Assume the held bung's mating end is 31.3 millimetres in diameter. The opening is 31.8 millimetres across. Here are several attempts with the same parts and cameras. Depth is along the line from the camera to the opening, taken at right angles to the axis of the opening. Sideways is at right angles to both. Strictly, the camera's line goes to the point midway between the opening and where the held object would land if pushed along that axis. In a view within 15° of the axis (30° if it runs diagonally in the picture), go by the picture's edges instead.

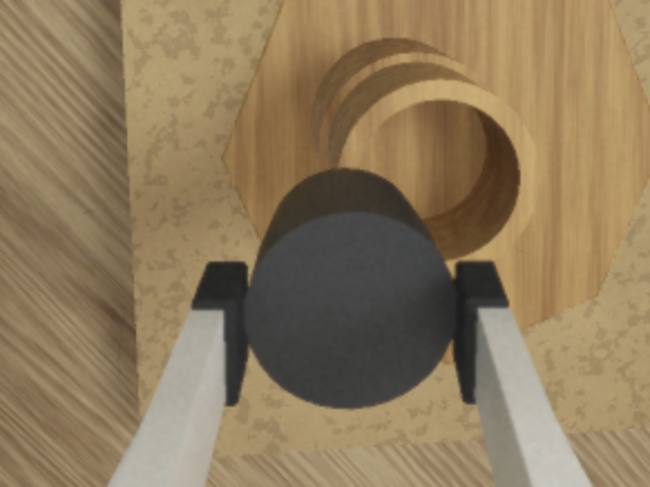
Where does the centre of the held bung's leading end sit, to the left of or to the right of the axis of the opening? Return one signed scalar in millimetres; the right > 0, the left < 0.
-21

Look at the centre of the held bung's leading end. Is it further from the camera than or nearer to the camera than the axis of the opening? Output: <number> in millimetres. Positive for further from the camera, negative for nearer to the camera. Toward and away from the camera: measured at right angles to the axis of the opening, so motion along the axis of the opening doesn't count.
+1

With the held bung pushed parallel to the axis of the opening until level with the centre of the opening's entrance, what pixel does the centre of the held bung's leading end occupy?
[342, 233]

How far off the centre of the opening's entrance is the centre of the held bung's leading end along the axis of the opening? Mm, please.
4 mm

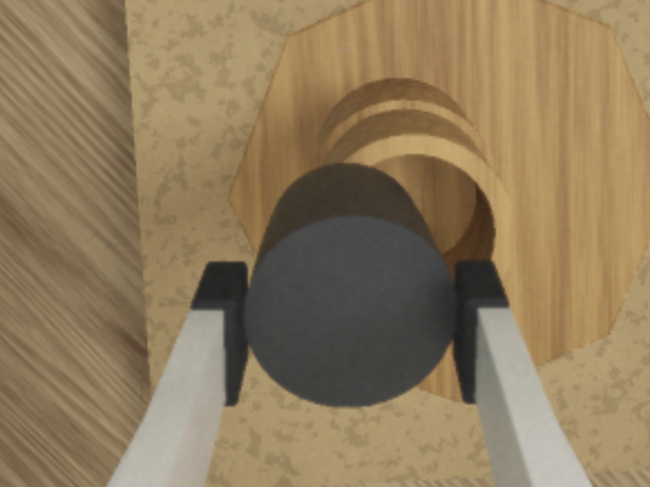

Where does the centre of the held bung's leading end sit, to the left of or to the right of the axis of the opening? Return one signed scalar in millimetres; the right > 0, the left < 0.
-13

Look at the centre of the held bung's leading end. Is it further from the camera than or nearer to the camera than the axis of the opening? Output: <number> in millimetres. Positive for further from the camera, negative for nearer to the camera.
-3

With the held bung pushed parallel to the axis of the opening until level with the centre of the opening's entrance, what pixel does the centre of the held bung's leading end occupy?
[345, 226]

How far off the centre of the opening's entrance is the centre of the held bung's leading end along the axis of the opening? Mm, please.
5 mm

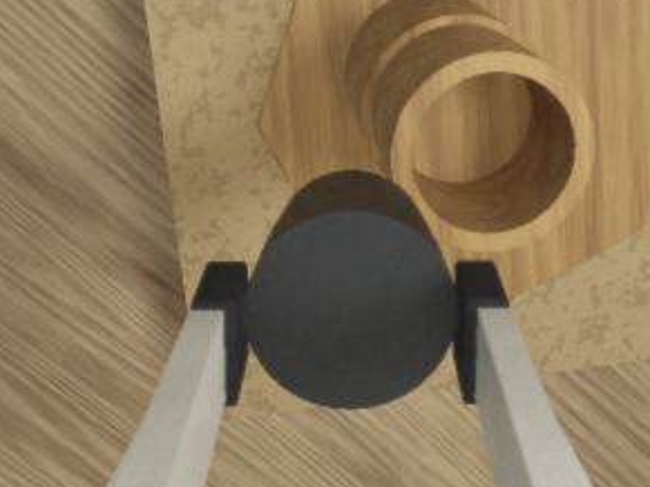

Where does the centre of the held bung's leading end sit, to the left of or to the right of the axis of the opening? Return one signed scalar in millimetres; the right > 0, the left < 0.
-31

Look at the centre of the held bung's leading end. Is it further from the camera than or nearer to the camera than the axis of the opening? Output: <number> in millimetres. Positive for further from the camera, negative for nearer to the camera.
+2

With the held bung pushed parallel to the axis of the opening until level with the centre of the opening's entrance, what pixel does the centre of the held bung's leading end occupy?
[350, 238]

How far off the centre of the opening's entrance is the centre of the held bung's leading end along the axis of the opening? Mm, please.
2 mm

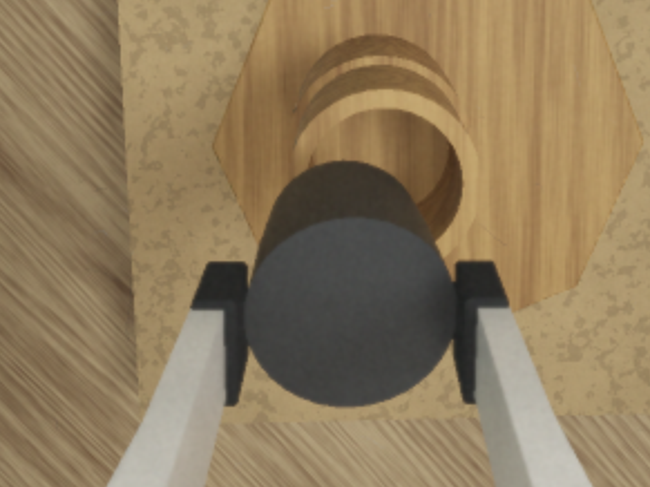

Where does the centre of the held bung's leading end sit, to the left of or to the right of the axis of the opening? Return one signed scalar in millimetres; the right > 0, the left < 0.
-8

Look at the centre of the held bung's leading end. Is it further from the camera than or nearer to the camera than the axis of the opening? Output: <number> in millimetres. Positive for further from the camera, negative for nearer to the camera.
+4

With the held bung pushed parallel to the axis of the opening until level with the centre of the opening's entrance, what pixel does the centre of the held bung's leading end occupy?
[344, 204]

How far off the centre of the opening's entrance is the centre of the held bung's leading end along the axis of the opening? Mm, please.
16 mm
